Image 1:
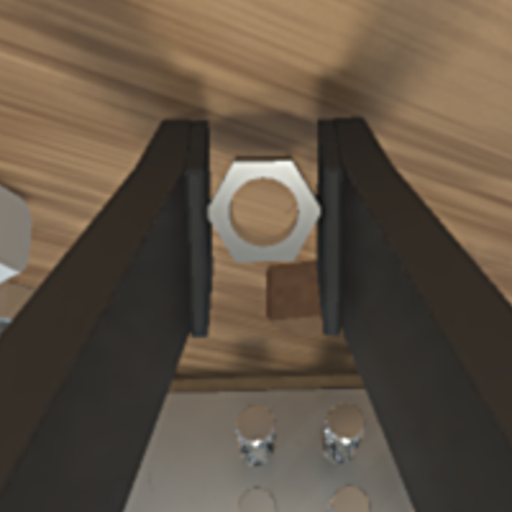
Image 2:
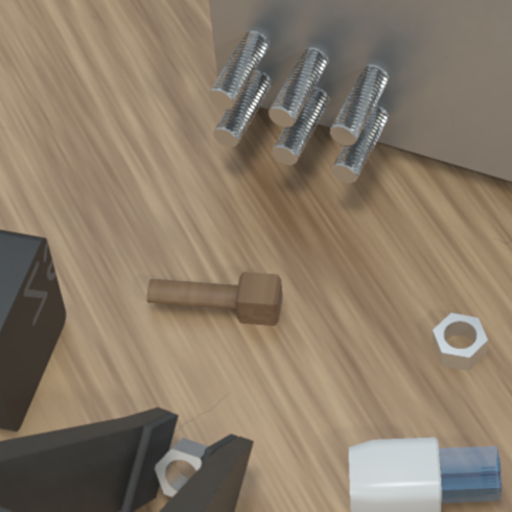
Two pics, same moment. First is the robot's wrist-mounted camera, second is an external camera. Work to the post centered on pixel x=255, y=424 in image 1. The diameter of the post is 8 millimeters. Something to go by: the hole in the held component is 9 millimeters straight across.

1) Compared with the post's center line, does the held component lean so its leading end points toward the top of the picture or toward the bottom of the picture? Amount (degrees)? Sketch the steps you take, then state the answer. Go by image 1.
Leading end at (264, 203)
10 mm back along its center line: (263, 216)
If it were straight, that would be at (264, 172)
The difference has a component of 39.0 px toward the bottom of the picture
At about 7.37 px/mm, that's 39.0 / 7.37 = 5.3 mm
Its rear end leans asin(5.3 / 10) = 32° that way, so its leading end points toward the top of the picture
Answer: 32° up
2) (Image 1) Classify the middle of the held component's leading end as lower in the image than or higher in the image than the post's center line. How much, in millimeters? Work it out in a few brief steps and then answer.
Leading end at (264, 203), post at (255, 424)
Gap along the axis ≈ 92.7 mm
Pushed straight on, it lands at (266, 377)
Its miss has a component of 46.1 px toward the top of the picture
Scale that way ≈ 4.94 px/mm
Offset = 46.1 / 4.94 = 9.3 mm
Answer: 9.3 mm higher
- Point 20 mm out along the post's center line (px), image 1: (254, 400)
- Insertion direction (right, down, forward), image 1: [-0.01, 0.45, 0.89]
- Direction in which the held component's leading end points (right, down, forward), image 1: [0.00, -0.09, 1.00]
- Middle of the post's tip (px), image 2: (343, 174)
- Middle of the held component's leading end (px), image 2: (192, 463)
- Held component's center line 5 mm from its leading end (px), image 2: (184, 473)
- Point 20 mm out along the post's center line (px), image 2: (315, 227)
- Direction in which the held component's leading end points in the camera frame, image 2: [0.28, -0.26, 0.93]
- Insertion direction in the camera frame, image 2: [0.36, -0.70, 0.61]
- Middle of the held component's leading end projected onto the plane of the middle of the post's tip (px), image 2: (336, 192)
